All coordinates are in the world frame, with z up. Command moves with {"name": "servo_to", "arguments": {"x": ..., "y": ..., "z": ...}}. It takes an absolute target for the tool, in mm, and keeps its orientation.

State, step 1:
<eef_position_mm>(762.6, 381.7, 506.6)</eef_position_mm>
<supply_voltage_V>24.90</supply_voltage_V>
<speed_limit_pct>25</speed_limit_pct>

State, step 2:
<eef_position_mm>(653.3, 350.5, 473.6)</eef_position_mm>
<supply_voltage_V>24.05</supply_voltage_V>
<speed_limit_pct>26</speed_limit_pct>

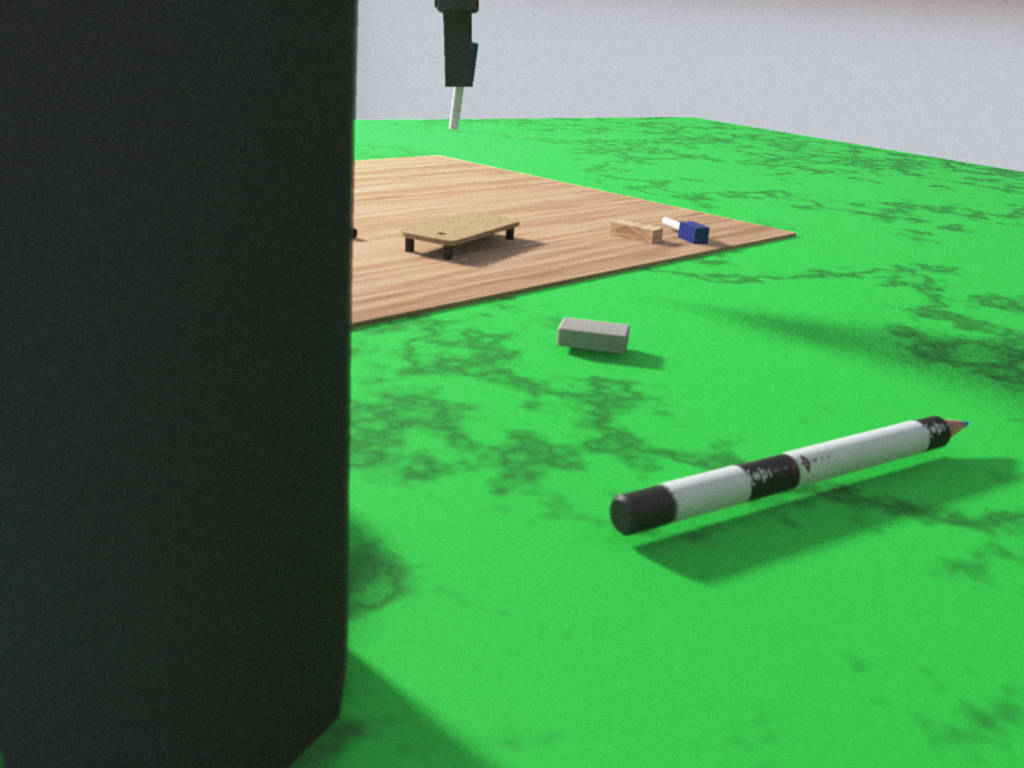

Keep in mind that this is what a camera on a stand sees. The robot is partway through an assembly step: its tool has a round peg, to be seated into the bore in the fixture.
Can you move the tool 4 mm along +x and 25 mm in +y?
{"name": "servo_to", "arguments": {"x": 657.3, "y": 375.5, "z": 473.6}}
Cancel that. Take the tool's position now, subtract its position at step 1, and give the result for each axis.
(-109.3, -31.2, -33.0)
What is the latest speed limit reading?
26%
